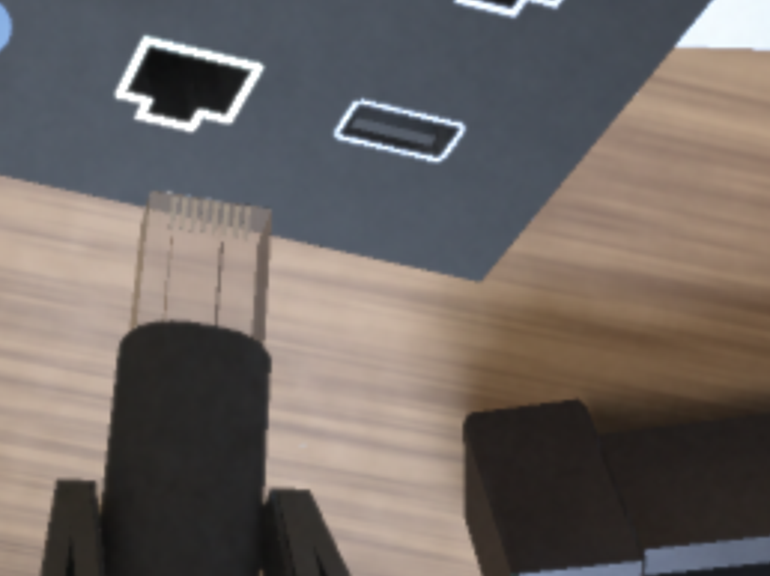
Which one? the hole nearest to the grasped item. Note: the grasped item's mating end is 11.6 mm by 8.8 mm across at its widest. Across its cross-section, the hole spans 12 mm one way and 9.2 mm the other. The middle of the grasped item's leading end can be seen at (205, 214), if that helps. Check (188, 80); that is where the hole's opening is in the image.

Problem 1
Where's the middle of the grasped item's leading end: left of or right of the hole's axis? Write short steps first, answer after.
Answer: Tip at (205, 214), hole at (188, 80)
Gap along the axis ≈ 18.9 mm
Pushed straight in, it lands at (182, 91)
Its miss has a component of 7.9 px left
Scale that way ≈ 9.58 px/mm
Offset = 7.9 / 9.58 = 0.8 mm
=> left
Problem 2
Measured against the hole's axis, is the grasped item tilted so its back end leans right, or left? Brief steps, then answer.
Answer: Tip at (205, 214)
30 mm back along its center line: (181, 504)
If it were straight, that would be at (251, 466)
The difference has a component of 78.0 px left
At about 11.86 px/mm, that's 78.0 / 11.86 = 6.6 mm
Its back end leans asin(6.6 / 30) = 13° that way, so its tip points right
=> left
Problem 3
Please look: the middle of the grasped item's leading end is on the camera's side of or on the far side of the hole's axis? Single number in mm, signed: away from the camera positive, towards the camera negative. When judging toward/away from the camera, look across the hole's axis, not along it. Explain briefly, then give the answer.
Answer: Tip at (205, 214), hole at (188, 80)
Gap along the axis ≈ 18.9 mm
Pushed straight in, it lands at (182, 91)
Its miss has a component of 9.3 px away from the camera
Scale that way ≈ 7.07 px/mm
Offset = 9.3 / 7.07 = 1.3 mm
=> 1.3
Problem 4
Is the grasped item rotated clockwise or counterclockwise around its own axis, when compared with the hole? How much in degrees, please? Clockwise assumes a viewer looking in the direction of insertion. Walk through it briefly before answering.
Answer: Across its tip, its midline runs from (145, 205) to (264, 224)
Matched to the hole, that would run from (149, 198) to (260, 230)
So it's rolled about 14° counterclockwise
=> 14 degrees counterclockwise
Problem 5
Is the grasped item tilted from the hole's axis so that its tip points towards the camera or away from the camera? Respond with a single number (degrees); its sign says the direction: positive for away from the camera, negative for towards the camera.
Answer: -12
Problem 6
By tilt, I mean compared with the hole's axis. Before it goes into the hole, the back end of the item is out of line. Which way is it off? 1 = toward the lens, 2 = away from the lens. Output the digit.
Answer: 2
